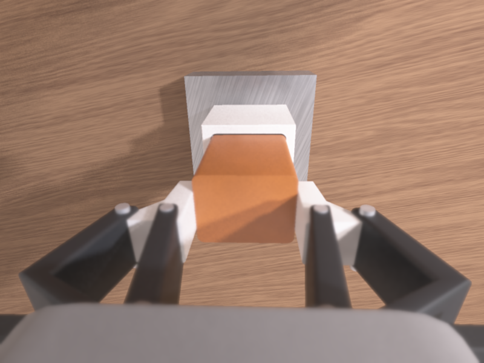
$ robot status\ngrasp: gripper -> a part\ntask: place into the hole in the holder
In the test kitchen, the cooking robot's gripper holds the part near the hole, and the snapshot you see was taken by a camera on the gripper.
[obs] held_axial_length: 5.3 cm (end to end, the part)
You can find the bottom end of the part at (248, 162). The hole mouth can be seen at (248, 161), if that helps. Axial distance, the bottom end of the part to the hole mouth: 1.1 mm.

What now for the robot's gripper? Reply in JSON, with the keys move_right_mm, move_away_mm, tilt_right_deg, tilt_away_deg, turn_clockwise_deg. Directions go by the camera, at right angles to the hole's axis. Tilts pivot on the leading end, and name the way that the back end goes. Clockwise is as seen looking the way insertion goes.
{"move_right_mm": 0.0, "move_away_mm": -0.1, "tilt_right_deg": 0, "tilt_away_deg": 0, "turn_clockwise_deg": 0}
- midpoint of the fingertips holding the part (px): (245, 199)
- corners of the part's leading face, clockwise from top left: (210, 135), (286, 134), (283, 187), (213, 186)
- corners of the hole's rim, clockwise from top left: (209, 133), (286, 133), (283, 186), (213, 186)
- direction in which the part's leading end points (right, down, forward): [0.04, -0.44, 0.90]
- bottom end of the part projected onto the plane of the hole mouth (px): (248, 161)
